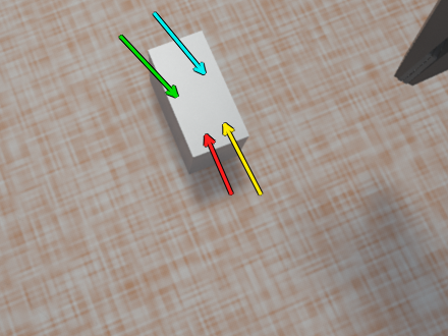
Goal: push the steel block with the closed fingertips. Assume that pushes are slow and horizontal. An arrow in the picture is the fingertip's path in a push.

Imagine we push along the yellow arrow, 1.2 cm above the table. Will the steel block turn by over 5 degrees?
Yes.
